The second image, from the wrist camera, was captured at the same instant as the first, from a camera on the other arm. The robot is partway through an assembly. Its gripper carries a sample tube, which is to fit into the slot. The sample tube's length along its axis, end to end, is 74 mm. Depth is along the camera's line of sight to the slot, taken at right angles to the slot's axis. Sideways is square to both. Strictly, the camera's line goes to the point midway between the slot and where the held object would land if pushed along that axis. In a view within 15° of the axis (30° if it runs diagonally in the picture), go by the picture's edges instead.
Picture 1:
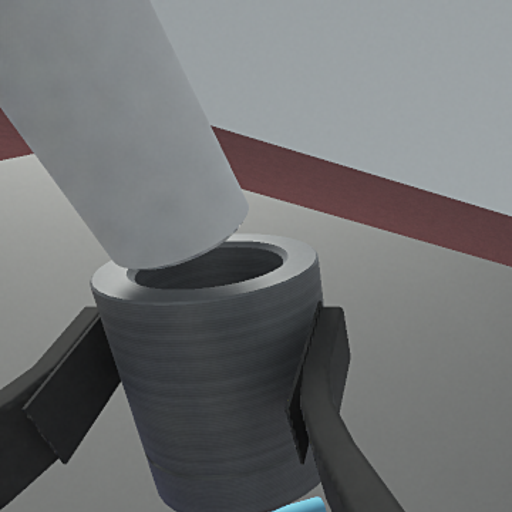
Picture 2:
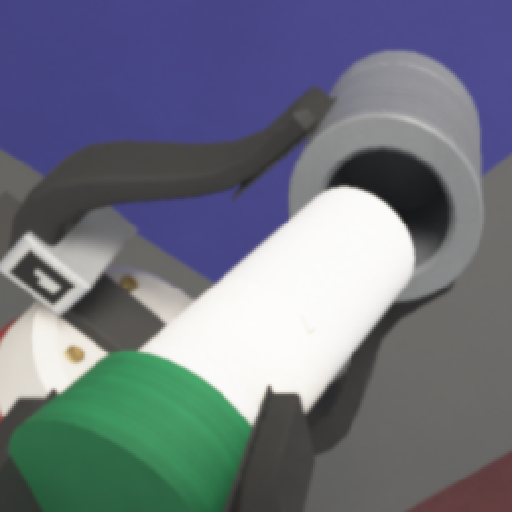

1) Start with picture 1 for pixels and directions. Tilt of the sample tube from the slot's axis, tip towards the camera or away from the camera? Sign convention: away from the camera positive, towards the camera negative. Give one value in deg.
+9
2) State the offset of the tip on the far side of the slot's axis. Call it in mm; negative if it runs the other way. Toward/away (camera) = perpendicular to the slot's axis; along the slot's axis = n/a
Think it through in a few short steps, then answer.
Picture 1: tip at (184, 233), slot at (210, 262)
Picture 2: tip at (359, 245), slot at (386, 217)
Let g be the gap along the axis, d the offset away from picture 1's camera, and s the offset to the right in picture 1
s ≈ -3.2 mm
In picture 1 it looks 5.3 mm out along the axis: 0.96 g + 0.29 d = 5.3
In picture 2 it looks 6.3 mm out along the axis: 0.41 g - 0.89 d + 0.19 s = 6.3
Solving: g = 6.9 mm, d = -4.6 mm
Final answer: -4.6
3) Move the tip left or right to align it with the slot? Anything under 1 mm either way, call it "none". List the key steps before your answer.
Tip at (184, 233), slot at (210, 262)
Gap along the axis ≈ 6.9 mm
Pushed straight in, it lands at (193, 272)
Its miss has a component of 19.2 px left
Scale that way ≈ 6.08 px/mm
Offset = 19.2 / 6.08 = 3.2 mm
Final answer: Right
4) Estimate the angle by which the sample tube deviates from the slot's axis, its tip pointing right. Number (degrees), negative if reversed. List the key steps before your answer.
Tip at (184, 233)
30 mm back along its center line: (66, 35)
If it were straight, that would be at (136, 25)
The difference has a component of 70.9 px left
At about 8.42 px/mm, that's 70.9 / 8.42 = 8.4 mm
Its back end leans asin(8.4 / 30) = 16° that way, so its tip points right
Final answer: +16
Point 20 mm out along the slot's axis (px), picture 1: (186, 146)
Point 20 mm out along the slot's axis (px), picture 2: (377, 265)
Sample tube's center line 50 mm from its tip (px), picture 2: (215, 397)
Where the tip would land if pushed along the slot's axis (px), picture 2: (363, 229)
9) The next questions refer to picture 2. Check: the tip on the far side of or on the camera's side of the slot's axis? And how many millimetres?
Far side, 3.9 mm
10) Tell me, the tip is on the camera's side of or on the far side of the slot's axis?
Far side
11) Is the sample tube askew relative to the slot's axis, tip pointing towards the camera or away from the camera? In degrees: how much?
Towards, 6°
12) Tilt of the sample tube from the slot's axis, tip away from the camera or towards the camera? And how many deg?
Towards, 6°
